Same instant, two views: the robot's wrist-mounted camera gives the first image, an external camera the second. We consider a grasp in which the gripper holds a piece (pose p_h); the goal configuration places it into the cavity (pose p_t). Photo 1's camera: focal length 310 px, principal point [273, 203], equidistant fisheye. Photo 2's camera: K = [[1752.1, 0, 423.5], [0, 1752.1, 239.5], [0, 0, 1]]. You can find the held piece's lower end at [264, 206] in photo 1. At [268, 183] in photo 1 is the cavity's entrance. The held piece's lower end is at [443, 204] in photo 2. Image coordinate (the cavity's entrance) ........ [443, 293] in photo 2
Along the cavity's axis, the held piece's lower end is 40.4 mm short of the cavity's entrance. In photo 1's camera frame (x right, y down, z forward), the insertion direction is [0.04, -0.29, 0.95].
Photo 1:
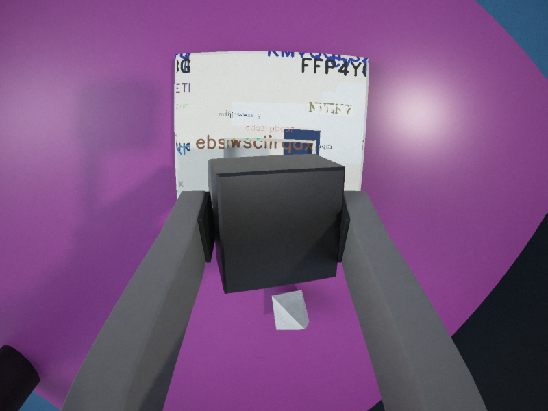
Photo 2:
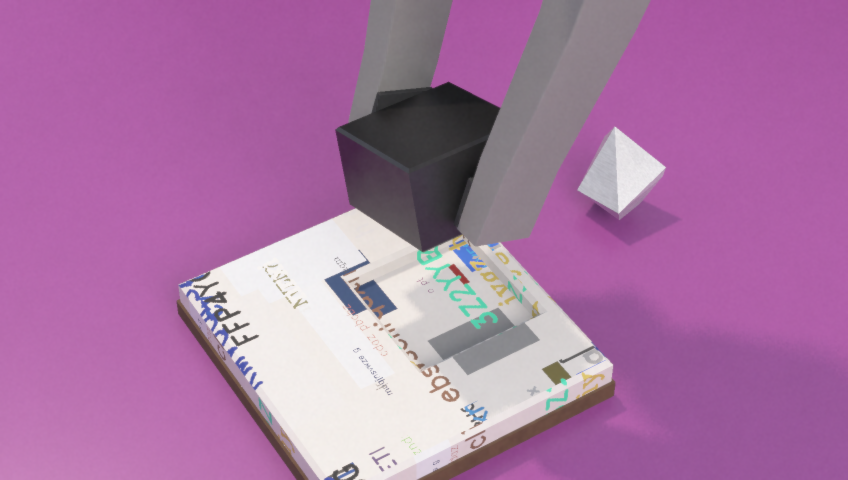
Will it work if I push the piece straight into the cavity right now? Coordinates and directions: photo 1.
No. Swing the piece's rear end 18° to the left, pivoting on its leading end. Then slide it straight in.
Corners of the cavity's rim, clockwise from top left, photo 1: [226, 140], [313, 143], [308, 225], [227, 221]
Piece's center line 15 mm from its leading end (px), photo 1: [274, 219]
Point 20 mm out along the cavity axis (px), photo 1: [266, 193]
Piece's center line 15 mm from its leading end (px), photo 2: [436, 161]
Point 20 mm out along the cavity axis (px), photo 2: [443, 251]
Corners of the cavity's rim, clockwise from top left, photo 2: [347, 277], [463, 225], [540, 310], [421, 367]
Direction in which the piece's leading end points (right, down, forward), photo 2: [0.15, 0.86, 0.49]
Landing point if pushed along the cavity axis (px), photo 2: [441, 292]
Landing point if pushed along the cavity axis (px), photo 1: [269, 183]
